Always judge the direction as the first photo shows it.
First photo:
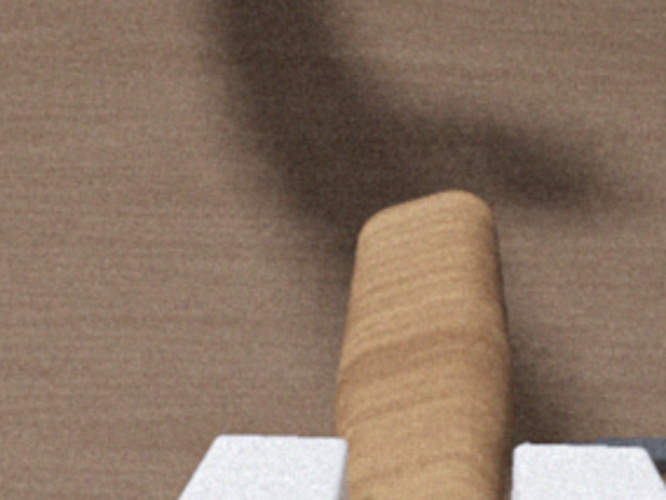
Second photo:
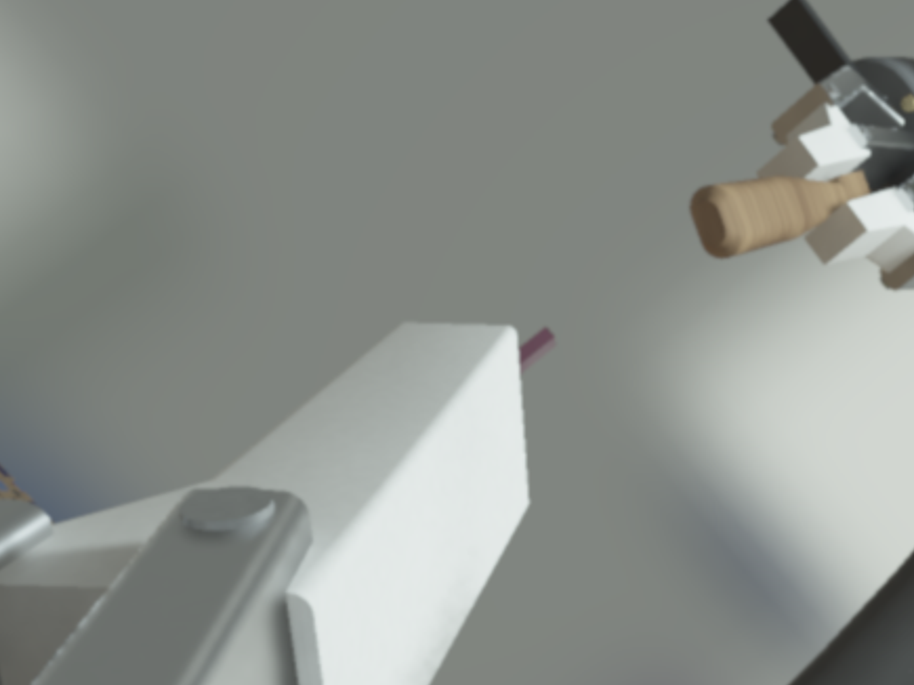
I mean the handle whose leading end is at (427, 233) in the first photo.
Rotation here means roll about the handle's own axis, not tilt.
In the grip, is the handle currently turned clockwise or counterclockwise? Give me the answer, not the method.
Counterclockwise
